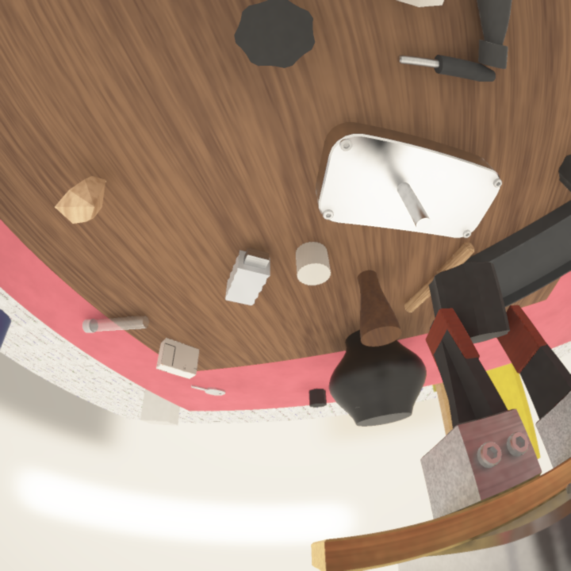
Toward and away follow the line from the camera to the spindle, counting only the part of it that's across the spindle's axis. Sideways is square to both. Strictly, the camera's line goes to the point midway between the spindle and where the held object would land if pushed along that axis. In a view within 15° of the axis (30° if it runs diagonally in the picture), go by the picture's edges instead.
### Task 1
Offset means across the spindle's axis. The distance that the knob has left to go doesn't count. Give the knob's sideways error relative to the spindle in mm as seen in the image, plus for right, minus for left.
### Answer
+4.2 mm
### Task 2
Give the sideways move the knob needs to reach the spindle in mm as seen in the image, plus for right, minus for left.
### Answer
-4.2 mm
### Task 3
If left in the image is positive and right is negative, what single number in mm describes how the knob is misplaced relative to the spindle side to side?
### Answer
-4.2 mm
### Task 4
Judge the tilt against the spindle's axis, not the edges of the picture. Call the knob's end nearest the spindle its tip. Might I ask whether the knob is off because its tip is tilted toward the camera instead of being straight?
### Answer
Yes
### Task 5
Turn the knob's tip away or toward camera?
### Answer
away
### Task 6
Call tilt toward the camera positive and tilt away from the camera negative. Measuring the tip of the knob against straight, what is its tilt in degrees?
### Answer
+13°
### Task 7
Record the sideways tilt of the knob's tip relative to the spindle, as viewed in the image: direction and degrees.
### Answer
Right, 11°
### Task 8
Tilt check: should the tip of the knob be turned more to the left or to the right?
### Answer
left
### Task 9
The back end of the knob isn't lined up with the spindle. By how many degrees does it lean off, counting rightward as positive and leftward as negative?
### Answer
-11°
